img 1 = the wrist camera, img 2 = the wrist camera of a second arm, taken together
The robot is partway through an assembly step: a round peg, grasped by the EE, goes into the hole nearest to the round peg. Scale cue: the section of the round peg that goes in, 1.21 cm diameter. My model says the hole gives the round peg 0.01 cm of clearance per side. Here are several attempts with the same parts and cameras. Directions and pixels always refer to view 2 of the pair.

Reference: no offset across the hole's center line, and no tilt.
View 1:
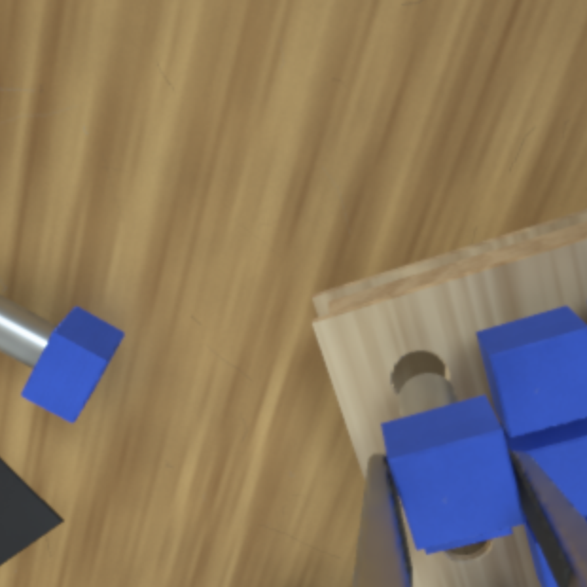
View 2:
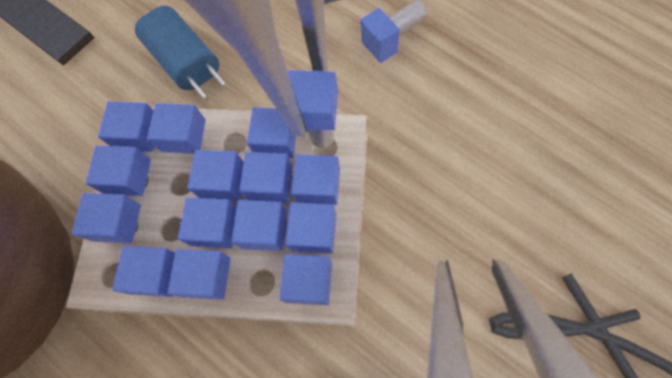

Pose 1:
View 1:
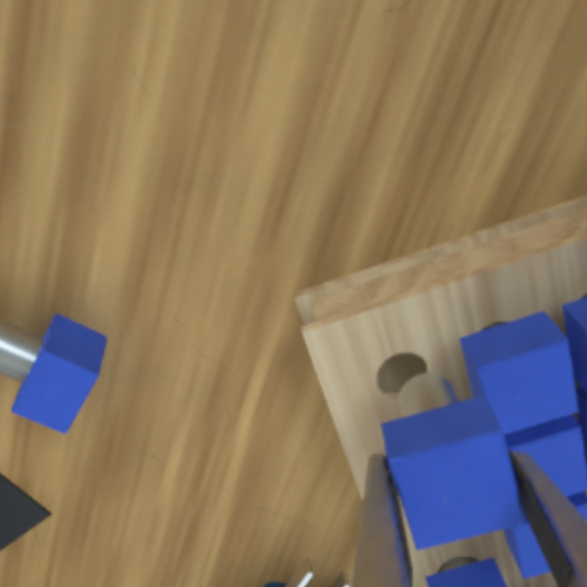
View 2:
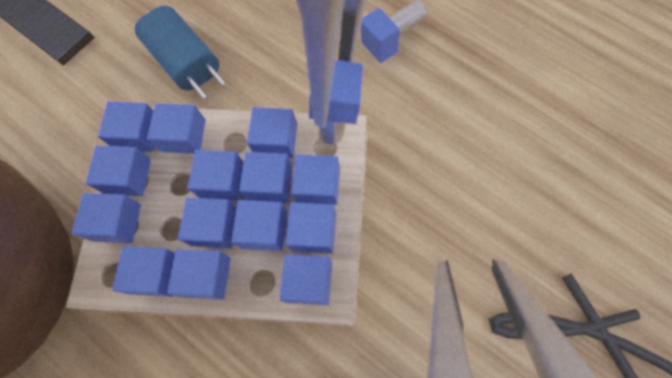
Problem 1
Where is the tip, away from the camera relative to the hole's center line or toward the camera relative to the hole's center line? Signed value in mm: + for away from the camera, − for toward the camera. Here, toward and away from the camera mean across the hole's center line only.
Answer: -3.6
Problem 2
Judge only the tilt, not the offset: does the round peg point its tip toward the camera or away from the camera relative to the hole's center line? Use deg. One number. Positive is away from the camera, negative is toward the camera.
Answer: -1

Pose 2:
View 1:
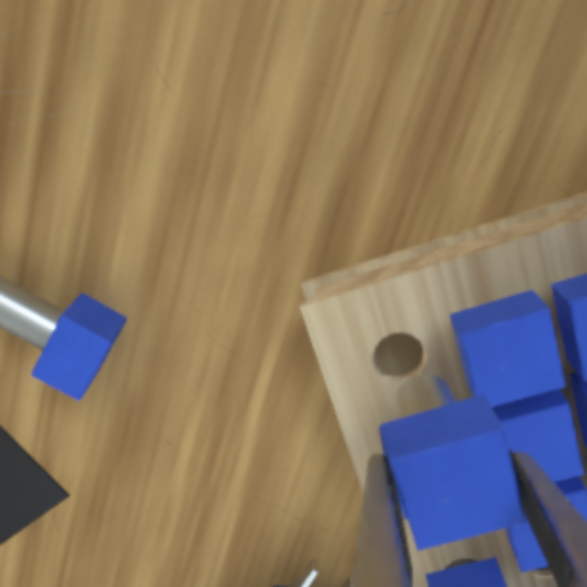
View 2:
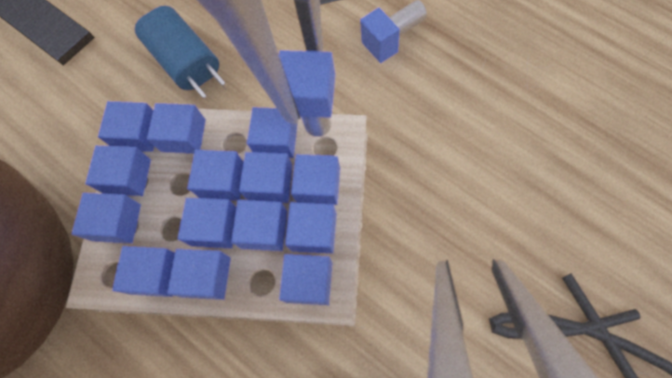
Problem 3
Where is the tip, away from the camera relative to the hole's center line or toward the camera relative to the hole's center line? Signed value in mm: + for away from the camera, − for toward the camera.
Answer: -2.4
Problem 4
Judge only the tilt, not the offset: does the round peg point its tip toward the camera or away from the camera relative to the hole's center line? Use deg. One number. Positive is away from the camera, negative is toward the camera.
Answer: 1

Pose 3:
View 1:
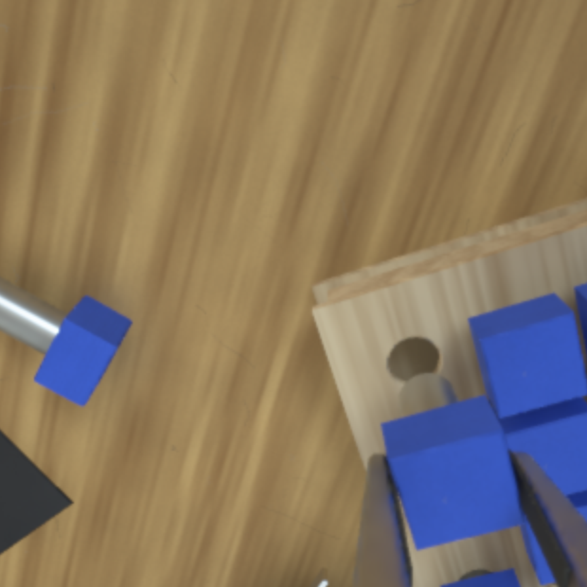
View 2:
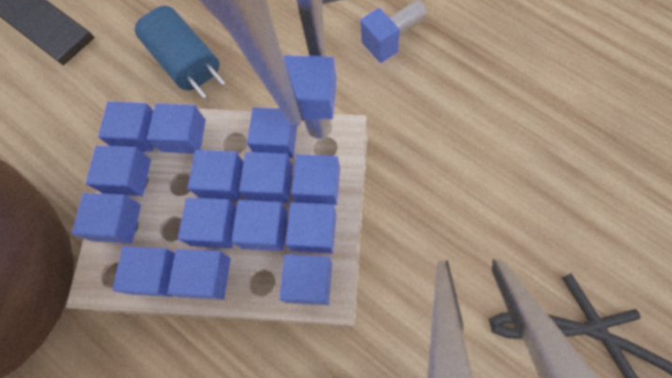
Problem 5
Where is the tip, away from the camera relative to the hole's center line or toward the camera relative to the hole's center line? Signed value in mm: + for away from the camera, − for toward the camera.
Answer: -0.1
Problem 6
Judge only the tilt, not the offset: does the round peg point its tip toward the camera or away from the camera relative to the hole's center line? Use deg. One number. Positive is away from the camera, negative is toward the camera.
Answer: 0

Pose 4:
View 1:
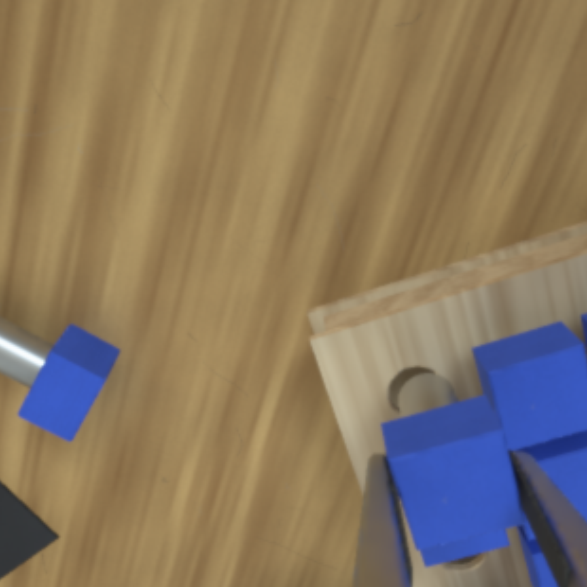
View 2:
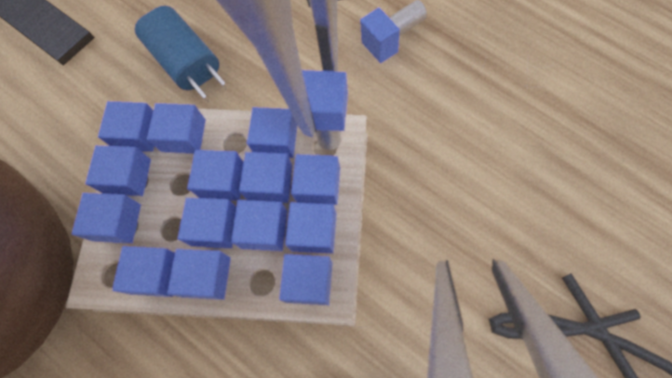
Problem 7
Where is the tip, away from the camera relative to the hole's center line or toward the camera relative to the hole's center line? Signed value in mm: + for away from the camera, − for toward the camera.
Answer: -2.4
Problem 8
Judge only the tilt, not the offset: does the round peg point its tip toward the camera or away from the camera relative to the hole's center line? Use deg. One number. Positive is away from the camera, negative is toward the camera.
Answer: -1
